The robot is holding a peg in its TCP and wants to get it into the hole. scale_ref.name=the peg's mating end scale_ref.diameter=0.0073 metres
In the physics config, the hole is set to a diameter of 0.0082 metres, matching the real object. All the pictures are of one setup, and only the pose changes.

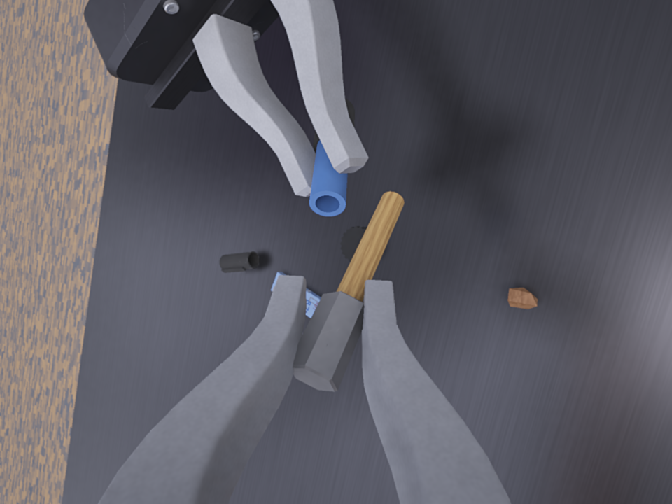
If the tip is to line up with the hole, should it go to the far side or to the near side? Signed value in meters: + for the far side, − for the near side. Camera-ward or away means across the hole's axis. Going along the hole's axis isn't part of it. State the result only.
0.0049
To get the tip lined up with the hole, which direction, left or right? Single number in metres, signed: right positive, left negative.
-0.0211
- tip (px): (393, 200)
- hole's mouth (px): (327, 204)

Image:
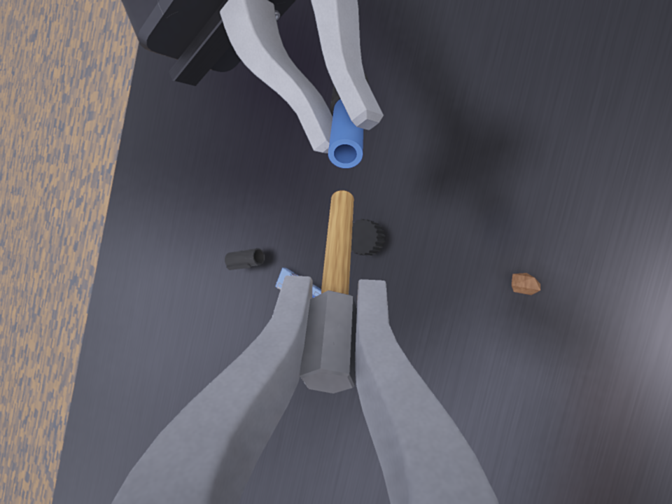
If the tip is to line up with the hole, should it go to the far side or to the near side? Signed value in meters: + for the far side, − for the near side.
-0.0035
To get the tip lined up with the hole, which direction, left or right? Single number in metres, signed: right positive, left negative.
-0.0004
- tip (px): (342, 199)
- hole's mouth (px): (345, 154)

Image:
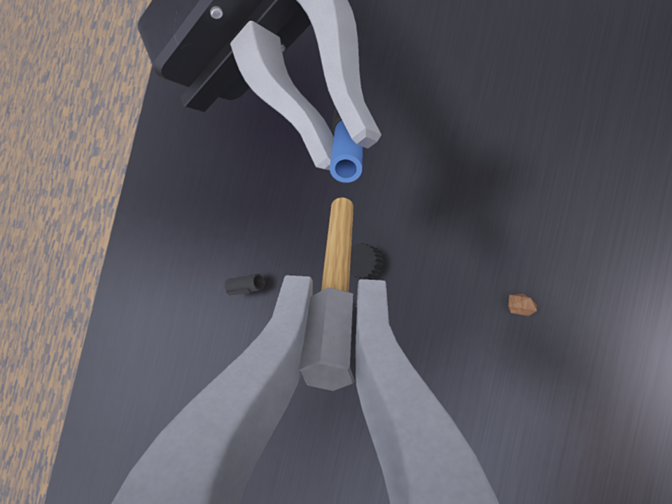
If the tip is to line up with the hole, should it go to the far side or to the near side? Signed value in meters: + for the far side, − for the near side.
0.0000
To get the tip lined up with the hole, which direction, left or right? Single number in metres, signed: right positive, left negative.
0.0000
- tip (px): (342, 206)
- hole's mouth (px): (345, 168)

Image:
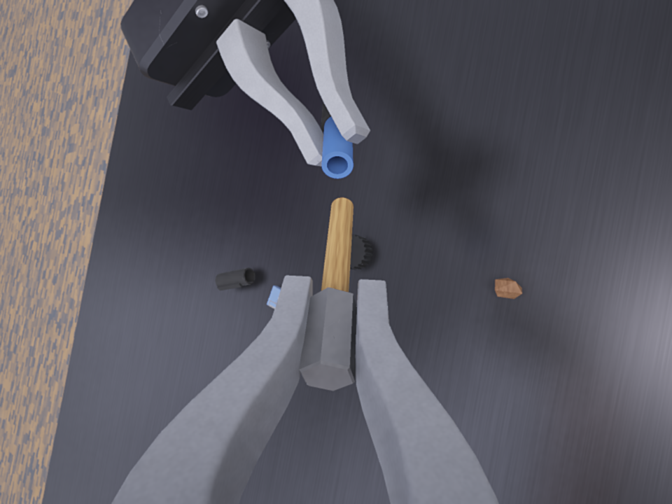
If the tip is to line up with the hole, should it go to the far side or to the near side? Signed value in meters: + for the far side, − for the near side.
0.0021
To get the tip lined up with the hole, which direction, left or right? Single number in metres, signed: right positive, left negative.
-0.0020
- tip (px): (342, 206)
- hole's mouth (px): (337, 165)

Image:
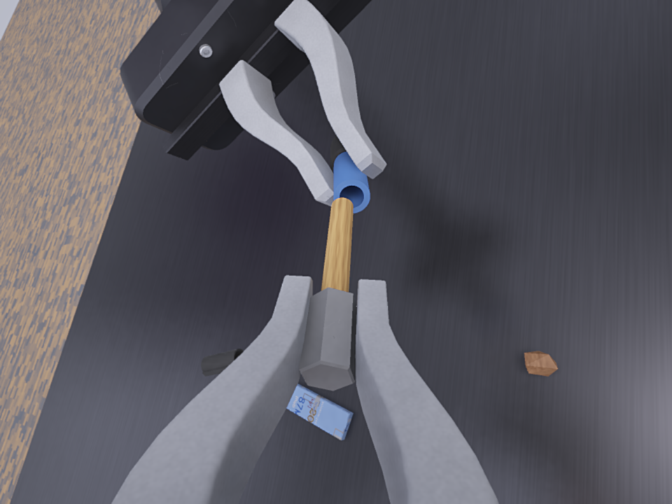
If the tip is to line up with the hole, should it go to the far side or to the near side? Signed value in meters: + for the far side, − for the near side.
-0.0029
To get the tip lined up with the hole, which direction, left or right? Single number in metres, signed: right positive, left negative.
0.0033
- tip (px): (342, 206)
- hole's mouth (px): (351, 196)

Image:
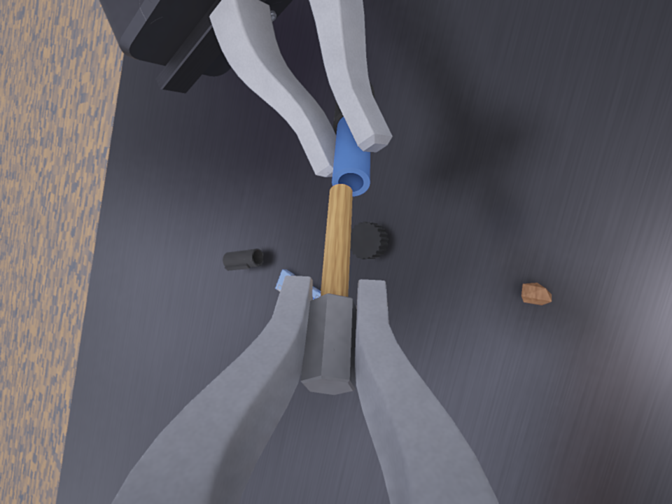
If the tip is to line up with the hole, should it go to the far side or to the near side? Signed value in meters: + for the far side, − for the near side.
-0.0022
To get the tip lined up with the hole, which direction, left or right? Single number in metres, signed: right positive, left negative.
0.0029
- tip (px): (341, 192)
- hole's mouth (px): (350, 182)
